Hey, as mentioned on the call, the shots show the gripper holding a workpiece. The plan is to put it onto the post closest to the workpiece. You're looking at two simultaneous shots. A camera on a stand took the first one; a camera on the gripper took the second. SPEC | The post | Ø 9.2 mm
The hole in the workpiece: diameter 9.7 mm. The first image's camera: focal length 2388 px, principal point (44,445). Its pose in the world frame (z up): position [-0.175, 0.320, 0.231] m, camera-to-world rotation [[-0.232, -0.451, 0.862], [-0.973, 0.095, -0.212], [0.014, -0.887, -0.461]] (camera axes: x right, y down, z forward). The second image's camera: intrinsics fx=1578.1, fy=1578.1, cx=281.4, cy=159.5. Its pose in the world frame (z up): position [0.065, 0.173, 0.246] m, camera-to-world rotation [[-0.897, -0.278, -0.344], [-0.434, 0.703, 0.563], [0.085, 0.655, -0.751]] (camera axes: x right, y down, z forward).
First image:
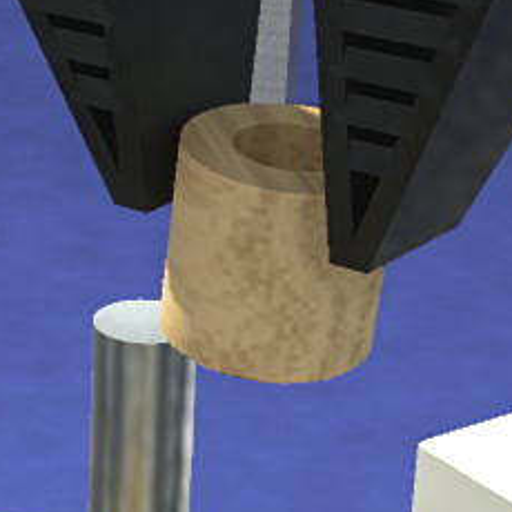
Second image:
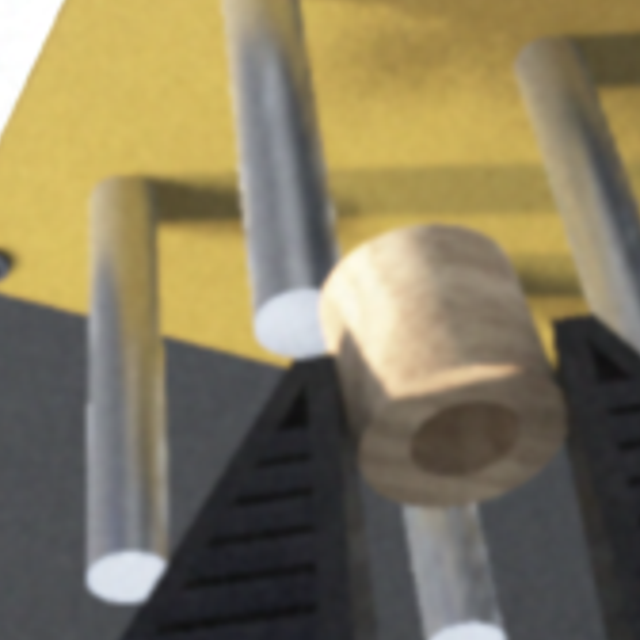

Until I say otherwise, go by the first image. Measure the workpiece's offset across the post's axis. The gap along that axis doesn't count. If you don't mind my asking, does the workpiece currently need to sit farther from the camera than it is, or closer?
farther
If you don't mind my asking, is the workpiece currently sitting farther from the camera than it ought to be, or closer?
closer
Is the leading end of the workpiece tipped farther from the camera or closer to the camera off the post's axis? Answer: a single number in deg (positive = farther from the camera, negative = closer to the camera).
3
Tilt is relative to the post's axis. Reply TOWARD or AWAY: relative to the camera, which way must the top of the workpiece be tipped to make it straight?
AWAY
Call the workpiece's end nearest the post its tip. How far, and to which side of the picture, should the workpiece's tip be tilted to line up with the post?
4° to the right
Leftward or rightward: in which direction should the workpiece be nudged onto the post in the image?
Leftward
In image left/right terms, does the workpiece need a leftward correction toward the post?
Yes
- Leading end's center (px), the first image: (265,332)
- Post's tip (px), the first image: (145,321)
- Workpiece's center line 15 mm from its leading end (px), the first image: (287,171)
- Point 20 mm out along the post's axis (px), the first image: (153,103)
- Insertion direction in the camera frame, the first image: [-0.01, 0.89, 0.46]
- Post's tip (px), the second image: (303,324)
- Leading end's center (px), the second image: (416,294)
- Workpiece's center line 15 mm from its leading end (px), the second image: (458,419)
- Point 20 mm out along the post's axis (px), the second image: (325,498)
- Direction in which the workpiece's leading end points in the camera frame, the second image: [-0.17, -0.64, 0.75]
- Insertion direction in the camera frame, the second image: [-0.09, -0.65, 0.75]
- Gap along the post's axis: 1 mm
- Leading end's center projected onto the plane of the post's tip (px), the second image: (414,284)
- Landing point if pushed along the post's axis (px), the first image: (264,347)
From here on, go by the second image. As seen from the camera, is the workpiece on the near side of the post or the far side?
near
